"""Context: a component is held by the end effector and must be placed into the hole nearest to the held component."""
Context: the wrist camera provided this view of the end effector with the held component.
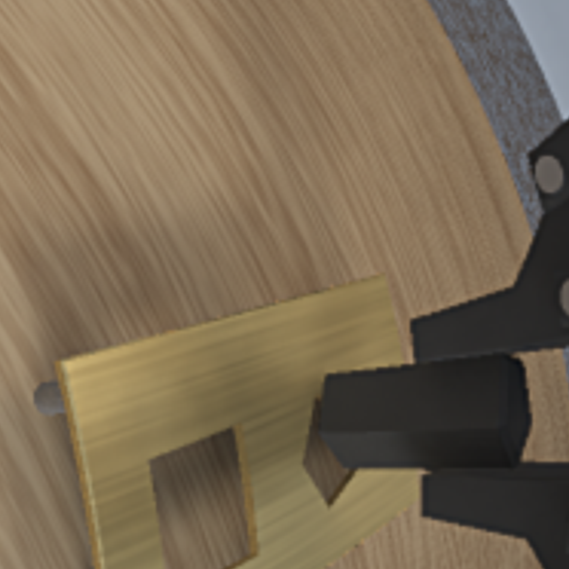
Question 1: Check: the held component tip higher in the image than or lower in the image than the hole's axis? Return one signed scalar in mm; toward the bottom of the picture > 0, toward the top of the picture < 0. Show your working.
Tip at (337, 417), hole at (332, 448)
Gap along the axis ≈ 0.4 mm
Pushed straight in, it lands at (336, 417)
Its miss has a component of 31.0 px toward the top of the picture
Scale that way ≈ 5.6 px/mm
Offset = 31.0 / 5.6 = 5.5 mm
=> -5.5

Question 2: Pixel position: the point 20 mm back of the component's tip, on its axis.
(424, 412)

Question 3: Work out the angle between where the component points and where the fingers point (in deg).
1

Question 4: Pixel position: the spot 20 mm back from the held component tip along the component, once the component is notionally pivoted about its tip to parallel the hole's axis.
(424, 411)
